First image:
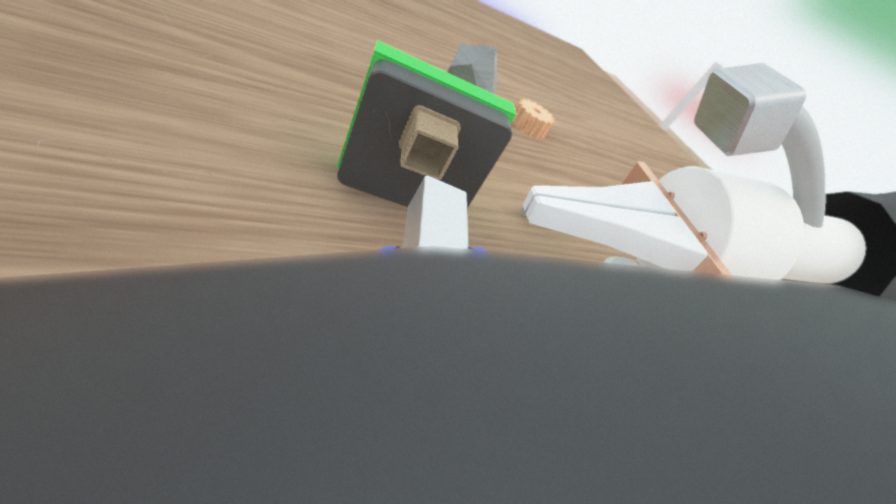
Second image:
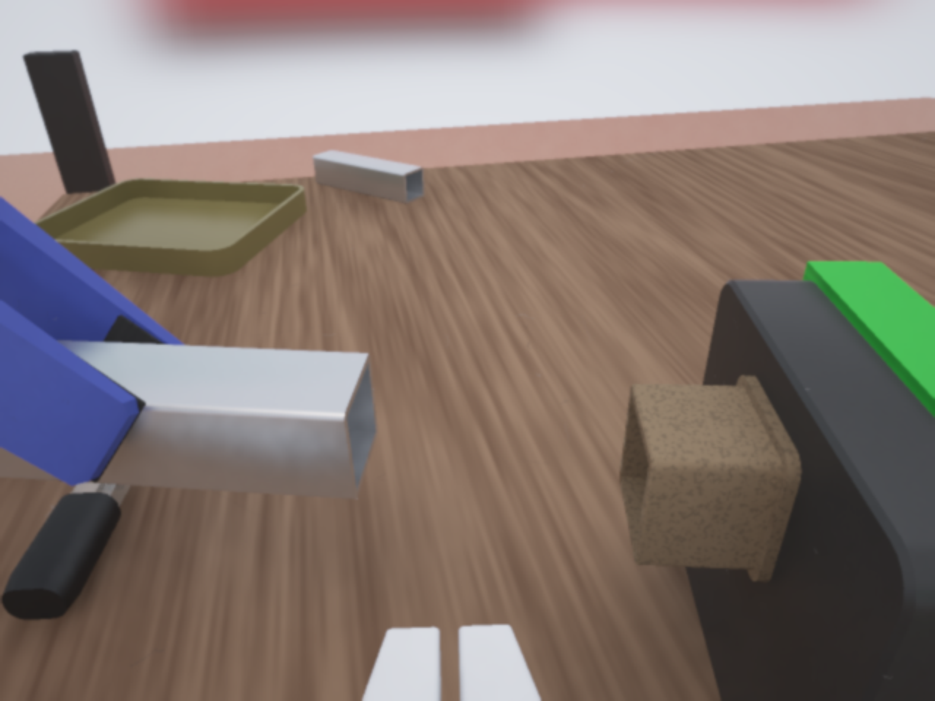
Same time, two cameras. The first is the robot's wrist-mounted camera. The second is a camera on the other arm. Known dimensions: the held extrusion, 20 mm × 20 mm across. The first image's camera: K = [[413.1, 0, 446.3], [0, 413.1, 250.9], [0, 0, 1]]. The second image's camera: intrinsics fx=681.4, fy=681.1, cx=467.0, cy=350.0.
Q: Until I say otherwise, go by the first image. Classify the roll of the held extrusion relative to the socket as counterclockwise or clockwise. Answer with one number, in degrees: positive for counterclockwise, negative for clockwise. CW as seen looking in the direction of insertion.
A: -2.4
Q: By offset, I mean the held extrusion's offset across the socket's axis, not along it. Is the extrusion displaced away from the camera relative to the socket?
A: No
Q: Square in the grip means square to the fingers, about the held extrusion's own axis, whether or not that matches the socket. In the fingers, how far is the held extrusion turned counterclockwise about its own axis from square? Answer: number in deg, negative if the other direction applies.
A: -25.5
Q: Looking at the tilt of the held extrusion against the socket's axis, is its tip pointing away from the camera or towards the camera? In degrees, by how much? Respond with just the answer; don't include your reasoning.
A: 1.0° away
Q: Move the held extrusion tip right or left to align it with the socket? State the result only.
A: left
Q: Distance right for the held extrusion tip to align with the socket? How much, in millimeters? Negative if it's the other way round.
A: -4
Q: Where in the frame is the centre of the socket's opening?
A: (428, 156)
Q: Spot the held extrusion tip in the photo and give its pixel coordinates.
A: (436, 201)
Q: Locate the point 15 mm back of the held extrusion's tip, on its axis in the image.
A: (435, 222)
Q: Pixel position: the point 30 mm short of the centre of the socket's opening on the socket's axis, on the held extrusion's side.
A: (427, 189)
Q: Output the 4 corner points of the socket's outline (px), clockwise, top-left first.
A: (418, 133), (454, 147), (438, 177), (403, 164)
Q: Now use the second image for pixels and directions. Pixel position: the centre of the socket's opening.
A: (633, 471)
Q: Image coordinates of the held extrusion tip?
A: (362, 424)
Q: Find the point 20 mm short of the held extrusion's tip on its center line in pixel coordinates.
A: (258, 419)
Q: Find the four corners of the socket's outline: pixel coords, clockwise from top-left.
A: (631, 394), (648, 464), (635, 552), (620, 476)
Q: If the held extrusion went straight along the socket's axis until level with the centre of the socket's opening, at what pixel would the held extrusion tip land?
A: (639, 432)
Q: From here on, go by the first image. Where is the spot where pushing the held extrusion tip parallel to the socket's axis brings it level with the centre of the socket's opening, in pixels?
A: (437, 142)
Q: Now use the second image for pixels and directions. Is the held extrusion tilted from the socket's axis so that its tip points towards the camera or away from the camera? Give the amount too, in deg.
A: 1.1° towards
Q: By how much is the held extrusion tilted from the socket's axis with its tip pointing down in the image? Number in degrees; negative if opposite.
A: 1.4
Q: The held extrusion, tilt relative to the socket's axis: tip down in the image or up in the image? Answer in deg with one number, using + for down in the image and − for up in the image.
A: 1.4
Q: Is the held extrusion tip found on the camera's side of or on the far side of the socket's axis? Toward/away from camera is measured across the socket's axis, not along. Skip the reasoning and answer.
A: camera's side
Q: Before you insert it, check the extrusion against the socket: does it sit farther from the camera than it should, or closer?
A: Closer
